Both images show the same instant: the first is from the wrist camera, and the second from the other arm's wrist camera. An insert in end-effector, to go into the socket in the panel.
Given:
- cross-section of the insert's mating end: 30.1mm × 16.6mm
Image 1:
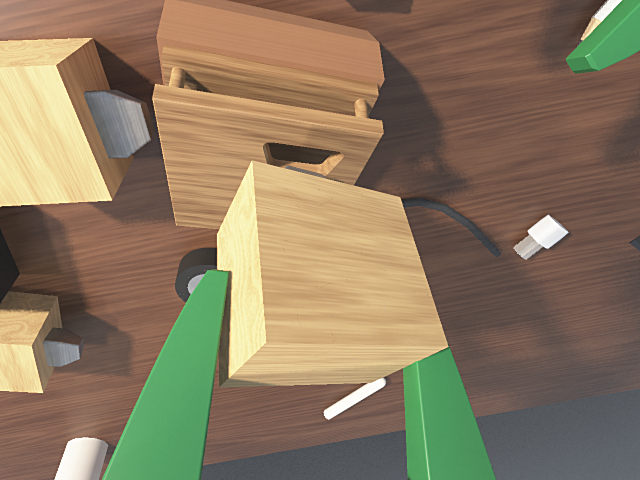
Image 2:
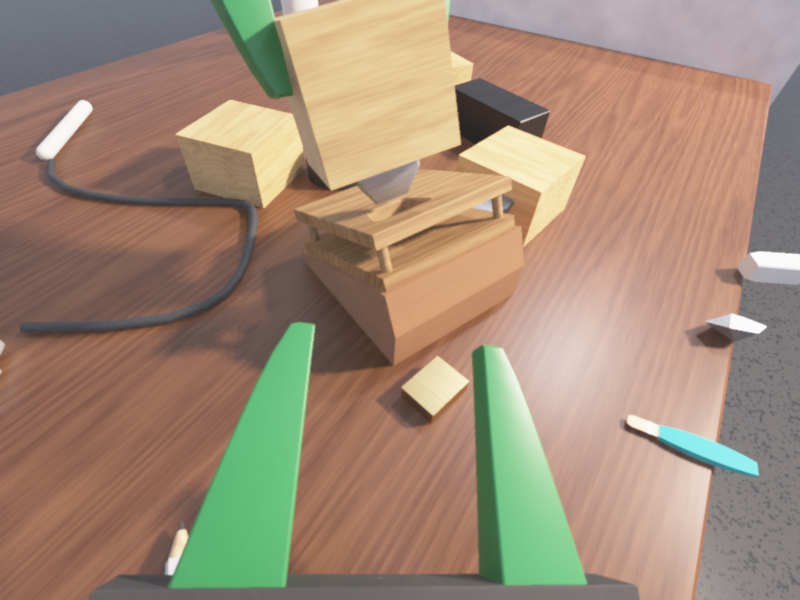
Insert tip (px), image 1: (300, 177)
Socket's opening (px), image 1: (300, 162)
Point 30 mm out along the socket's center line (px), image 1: (301, 226)
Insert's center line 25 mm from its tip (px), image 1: (308, 227)
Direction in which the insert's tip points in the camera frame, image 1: [-0.13, -0.84, 0.52]
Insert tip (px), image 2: (389, 195)
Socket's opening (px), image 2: (395, 207)
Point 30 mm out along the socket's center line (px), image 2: (381, 141)
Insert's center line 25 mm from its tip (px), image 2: (377, 142)
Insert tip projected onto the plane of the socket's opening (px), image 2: (391, 207)
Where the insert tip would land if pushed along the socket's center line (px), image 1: (300, 166)
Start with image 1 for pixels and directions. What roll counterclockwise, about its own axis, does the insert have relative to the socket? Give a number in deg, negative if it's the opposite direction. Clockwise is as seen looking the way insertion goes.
-13.9
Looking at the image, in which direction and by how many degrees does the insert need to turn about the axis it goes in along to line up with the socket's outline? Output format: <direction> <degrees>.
counterclockwise 13.9
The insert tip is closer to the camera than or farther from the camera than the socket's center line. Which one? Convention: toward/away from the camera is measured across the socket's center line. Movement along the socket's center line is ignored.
Farther
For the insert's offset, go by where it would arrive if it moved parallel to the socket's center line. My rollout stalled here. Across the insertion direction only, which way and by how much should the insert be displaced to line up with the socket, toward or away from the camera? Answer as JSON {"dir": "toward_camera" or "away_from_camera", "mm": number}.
{"dir": "toward_camera", "mm": 3}
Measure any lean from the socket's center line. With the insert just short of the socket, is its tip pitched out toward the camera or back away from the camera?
Back away from the camera
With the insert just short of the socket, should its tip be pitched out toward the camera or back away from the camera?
Out toward the camera
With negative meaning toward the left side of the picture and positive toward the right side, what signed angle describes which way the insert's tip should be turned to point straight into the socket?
+6.4°
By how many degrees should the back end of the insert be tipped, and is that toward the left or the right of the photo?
6.4°, toward the left.
